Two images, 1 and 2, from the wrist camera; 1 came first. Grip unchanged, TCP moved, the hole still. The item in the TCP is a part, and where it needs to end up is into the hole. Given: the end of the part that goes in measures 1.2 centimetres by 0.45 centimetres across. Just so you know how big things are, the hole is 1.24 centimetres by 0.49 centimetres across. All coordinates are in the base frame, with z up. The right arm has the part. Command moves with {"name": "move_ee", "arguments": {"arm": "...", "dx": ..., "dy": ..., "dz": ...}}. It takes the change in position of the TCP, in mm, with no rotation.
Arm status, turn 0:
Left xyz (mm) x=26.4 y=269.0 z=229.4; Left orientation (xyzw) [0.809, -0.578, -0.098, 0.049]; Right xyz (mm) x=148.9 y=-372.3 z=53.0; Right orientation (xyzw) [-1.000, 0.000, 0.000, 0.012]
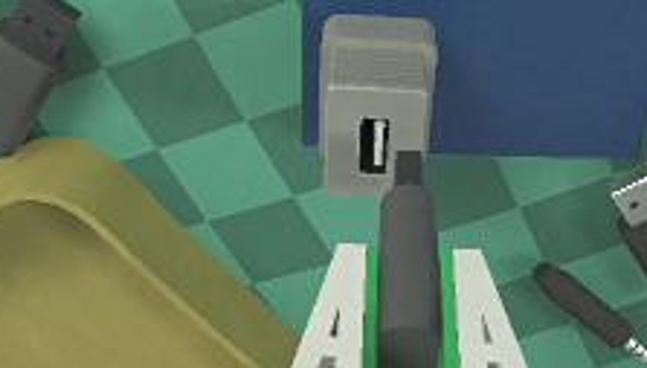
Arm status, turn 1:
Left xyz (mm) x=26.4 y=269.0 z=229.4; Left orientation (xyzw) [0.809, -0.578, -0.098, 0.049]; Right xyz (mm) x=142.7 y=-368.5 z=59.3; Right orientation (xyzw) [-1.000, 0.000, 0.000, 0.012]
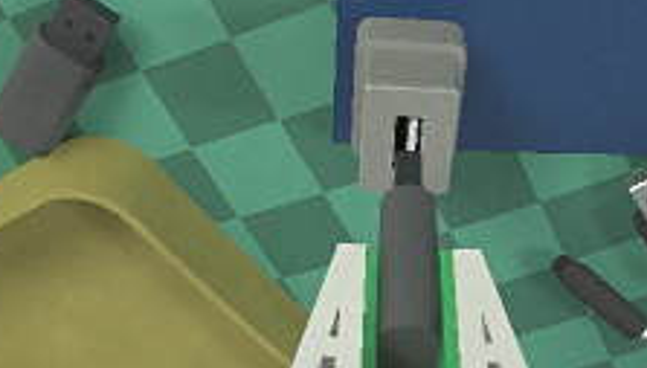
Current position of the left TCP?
x=26.4 y=269.0 z=229.4

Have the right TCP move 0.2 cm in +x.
{"name": "move_ee", "arguments": {"arm": "right", "dx": 2.0, "dy": 0.0, "dz": 0.0}}
